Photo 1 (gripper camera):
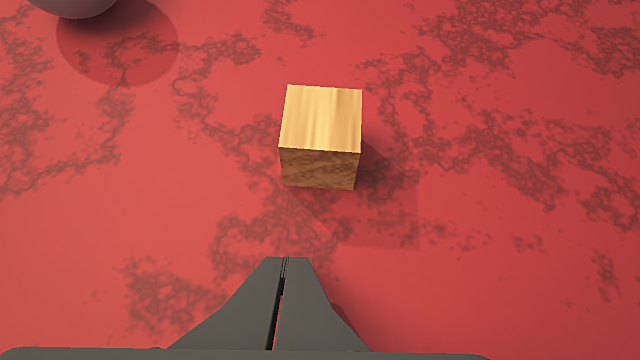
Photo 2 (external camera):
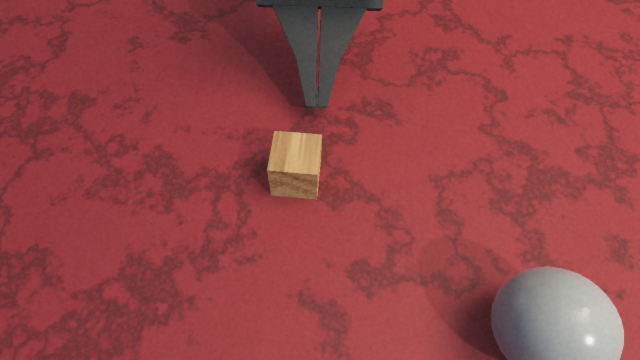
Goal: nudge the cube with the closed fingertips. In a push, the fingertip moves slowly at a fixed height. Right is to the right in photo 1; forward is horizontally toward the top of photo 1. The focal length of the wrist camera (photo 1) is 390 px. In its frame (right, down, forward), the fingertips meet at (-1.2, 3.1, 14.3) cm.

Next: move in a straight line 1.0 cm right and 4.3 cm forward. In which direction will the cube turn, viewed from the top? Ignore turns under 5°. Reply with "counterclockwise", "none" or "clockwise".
none

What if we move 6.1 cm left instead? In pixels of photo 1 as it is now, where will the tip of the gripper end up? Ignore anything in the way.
(120, 263)

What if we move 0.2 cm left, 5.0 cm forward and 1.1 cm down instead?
(289, 162)

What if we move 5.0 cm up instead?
(275, 207)
